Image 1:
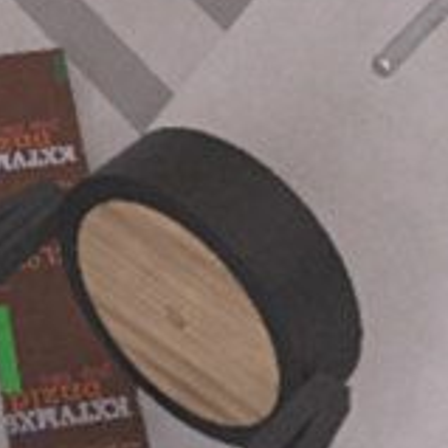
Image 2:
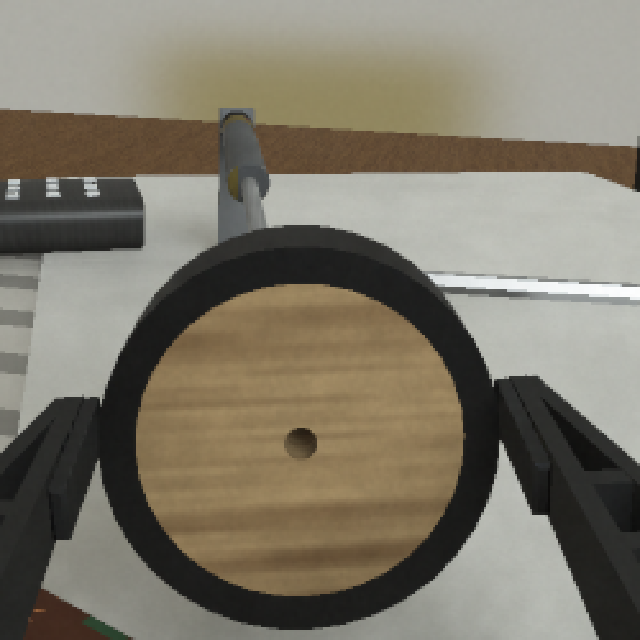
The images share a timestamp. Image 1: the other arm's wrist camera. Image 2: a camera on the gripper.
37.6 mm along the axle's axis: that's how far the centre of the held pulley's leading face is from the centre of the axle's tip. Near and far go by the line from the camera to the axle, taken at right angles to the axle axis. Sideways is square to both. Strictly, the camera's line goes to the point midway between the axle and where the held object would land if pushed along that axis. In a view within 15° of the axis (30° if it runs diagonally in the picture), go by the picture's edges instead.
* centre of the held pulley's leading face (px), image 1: [240, 263]
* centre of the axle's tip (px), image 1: [379, 69]
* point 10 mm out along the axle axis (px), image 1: [342, 107]
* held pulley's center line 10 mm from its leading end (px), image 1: [192, 302]
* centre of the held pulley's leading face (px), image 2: [299, 399]
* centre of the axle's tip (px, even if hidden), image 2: [264, 259]
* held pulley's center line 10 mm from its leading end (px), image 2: [300, 430]
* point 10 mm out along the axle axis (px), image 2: [268, 277]
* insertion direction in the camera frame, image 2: [-0.13, -0.20, 0.97]
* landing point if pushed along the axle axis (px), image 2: [277, 301]
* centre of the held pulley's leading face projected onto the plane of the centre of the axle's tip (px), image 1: [386, 109]
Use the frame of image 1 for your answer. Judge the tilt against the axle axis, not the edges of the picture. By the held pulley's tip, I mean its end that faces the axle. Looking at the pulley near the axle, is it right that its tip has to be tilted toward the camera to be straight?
Yes
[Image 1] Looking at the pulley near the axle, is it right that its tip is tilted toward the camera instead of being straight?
No
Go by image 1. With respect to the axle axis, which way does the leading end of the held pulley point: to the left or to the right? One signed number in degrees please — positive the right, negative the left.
6
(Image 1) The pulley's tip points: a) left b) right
b
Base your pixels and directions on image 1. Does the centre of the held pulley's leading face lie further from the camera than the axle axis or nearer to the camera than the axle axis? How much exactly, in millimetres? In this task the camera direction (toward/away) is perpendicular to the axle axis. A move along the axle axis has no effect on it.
5.8 mm further
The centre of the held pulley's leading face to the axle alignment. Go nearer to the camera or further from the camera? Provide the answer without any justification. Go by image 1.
nearer
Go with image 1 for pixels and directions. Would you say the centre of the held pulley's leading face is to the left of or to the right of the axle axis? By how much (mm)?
4.9 mm right
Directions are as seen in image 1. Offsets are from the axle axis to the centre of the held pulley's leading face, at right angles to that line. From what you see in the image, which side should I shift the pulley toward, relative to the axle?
The left
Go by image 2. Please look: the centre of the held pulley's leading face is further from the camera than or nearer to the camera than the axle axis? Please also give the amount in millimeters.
7.6 mm further
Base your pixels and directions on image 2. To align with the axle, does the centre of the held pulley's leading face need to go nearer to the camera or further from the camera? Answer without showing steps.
nearer
